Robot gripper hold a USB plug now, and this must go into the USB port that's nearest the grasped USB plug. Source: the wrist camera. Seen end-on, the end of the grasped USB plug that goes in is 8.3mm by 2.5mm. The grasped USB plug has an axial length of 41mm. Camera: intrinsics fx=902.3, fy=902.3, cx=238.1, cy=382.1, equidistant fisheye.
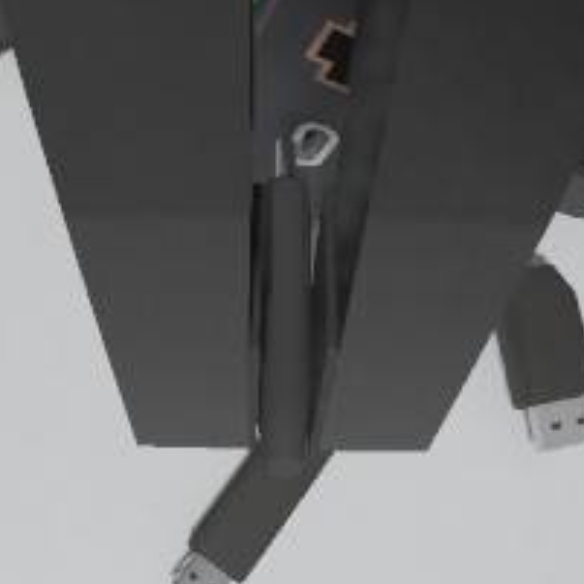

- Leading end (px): (285, 156)
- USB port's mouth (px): (310, 145)
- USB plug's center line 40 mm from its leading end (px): (283, 456)
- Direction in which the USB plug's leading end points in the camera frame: [0.03, -0.92, 0.40]
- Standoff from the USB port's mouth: 1.9 mm
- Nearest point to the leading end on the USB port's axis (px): (306, 157)
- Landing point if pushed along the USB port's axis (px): (289, 144)
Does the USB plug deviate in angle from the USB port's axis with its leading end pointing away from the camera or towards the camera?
Away
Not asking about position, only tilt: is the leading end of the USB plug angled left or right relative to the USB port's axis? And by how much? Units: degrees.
Left, 13 deg
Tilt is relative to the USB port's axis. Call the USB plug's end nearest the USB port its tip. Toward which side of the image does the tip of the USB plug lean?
Left
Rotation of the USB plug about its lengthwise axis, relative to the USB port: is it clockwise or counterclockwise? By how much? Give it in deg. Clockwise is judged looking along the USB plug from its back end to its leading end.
Counterclockwise, 17 deg
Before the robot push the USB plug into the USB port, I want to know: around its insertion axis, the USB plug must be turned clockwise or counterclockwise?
Clockwise
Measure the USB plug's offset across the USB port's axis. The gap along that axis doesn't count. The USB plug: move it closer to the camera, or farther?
Closer
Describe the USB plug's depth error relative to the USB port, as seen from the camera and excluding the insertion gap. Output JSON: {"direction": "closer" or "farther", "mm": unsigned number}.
{"direction": "farther", "mm": 1.3}
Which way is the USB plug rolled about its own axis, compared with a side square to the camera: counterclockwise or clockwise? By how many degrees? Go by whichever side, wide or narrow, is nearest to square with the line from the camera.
Clockwise, 2 deg
